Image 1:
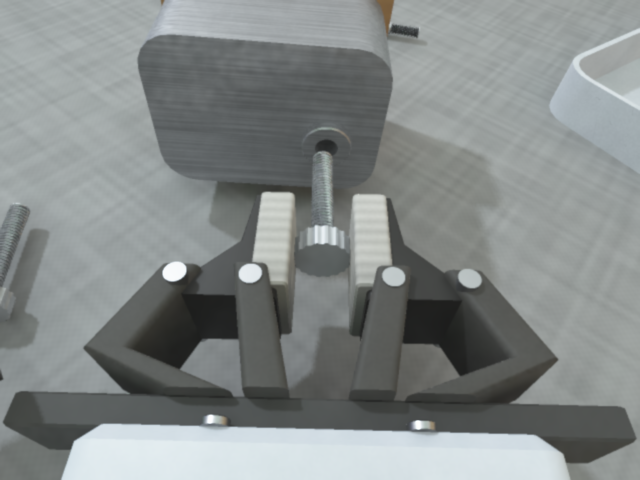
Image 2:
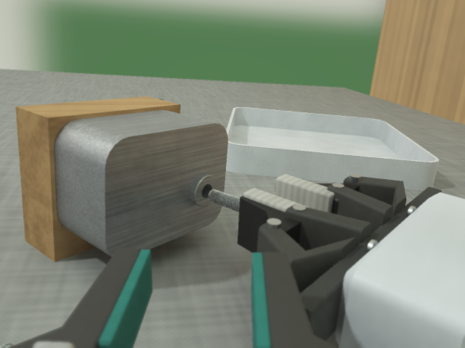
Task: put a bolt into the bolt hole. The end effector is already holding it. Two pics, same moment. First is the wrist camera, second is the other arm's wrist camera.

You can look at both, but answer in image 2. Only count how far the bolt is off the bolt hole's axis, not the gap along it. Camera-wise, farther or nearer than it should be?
Nearer
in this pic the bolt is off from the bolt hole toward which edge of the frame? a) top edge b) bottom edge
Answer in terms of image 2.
b
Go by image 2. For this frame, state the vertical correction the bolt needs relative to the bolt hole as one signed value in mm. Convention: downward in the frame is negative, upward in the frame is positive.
+0.8 mm
